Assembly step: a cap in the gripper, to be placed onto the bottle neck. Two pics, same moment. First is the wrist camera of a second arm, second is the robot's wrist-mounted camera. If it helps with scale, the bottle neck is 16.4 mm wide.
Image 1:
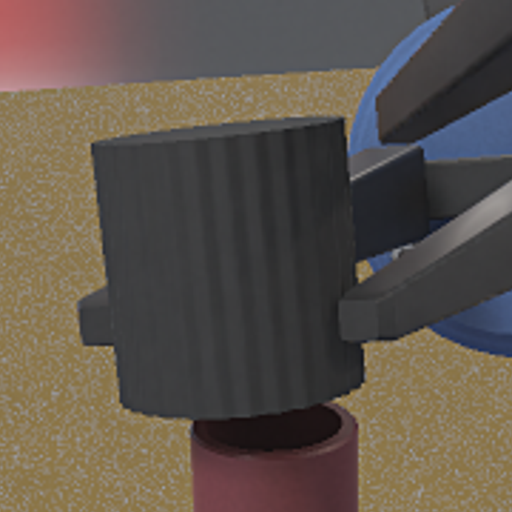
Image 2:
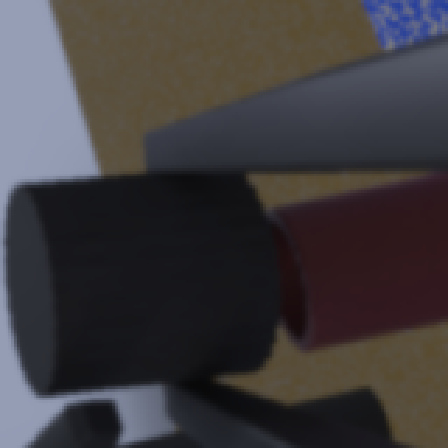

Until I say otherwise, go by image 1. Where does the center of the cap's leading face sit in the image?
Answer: [242, 388]
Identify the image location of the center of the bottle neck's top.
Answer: [273, 423]
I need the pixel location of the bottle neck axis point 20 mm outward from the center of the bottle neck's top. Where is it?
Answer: [267, 222]
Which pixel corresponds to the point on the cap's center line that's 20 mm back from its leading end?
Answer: [221, 177]
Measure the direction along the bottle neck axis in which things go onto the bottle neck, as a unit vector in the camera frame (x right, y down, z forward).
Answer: [0.05, 0.93, 0.37]
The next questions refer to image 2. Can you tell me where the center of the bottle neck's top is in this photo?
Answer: [285, 280]
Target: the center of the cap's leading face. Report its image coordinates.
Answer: [237, 268]
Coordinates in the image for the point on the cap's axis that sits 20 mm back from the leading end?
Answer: [65, 286]
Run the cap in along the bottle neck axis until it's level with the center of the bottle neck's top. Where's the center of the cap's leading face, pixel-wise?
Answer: [274, 261]
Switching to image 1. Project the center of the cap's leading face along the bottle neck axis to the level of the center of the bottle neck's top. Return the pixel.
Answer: [244, 430]
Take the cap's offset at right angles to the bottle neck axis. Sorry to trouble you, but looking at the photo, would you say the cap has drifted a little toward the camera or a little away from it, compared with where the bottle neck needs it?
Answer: toward
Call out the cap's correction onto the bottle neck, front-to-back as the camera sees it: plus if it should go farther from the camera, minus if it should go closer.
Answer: +2 mm
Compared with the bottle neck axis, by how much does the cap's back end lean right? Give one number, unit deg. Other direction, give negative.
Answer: -3
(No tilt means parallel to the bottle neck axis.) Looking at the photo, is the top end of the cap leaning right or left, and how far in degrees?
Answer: Left, 3°
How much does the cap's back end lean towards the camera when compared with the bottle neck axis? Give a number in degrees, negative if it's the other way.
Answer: -9
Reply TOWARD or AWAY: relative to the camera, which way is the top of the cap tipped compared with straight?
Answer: AWAY
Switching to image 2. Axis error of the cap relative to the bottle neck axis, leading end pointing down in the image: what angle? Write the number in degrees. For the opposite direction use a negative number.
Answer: 6
